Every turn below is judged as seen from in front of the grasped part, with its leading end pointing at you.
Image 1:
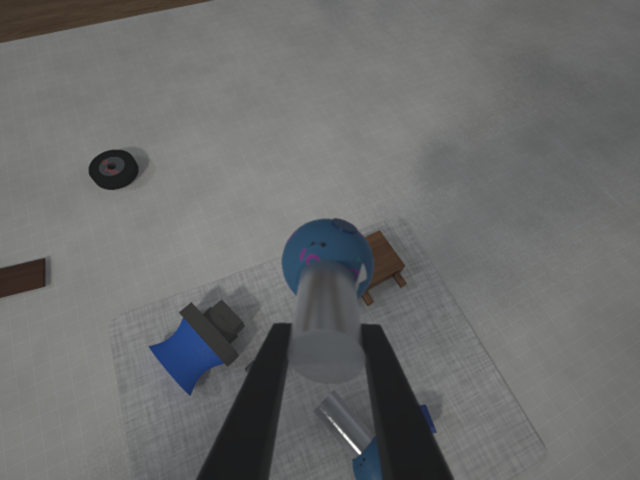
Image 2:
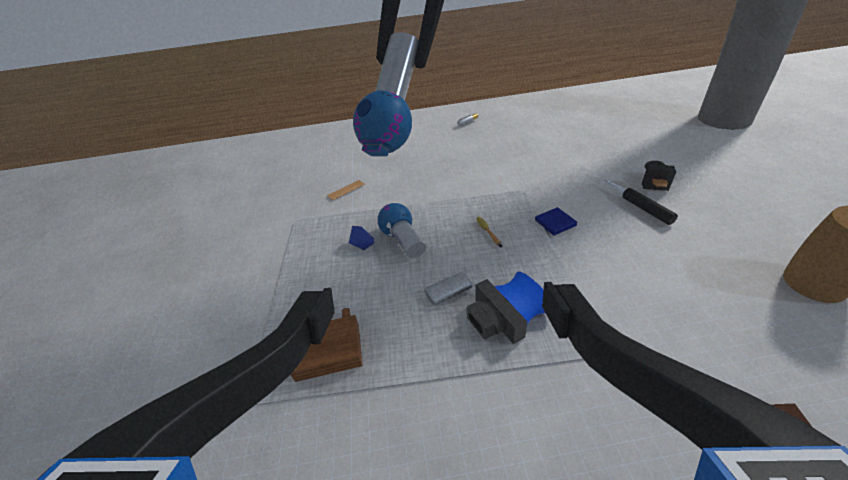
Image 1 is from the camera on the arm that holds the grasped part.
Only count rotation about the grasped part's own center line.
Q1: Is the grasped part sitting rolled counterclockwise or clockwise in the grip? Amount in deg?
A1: 21 deg counterclockwise
